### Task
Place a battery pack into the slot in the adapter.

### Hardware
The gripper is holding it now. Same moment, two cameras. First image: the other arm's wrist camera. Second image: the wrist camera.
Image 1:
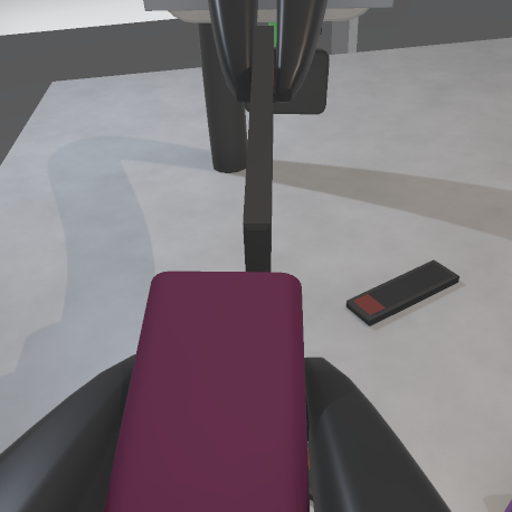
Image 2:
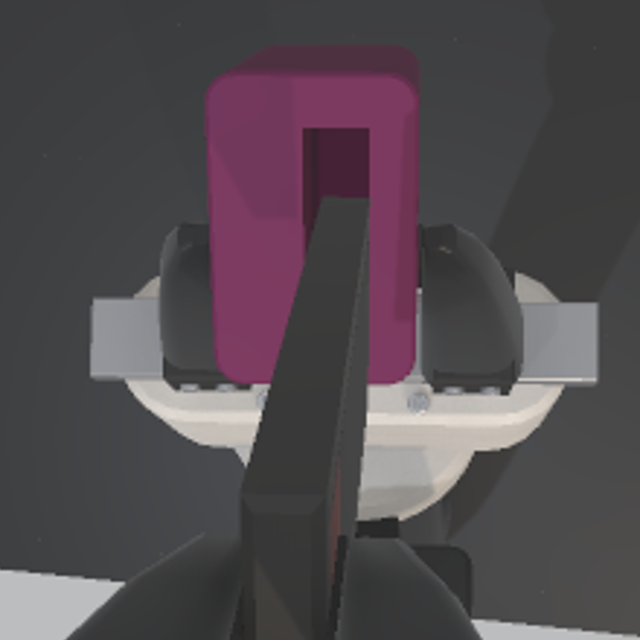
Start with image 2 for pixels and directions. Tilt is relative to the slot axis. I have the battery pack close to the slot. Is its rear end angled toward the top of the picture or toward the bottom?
Bottom
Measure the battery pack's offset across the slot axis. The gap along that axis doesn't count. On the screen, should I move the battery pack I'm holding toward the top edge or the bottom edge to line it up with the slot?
top
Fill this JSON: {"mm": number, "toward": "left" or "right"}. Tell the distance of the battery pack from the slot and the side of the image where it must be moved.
{"mm": 3, "toward": "left"}
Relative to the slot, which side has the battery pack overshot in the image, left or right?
Right
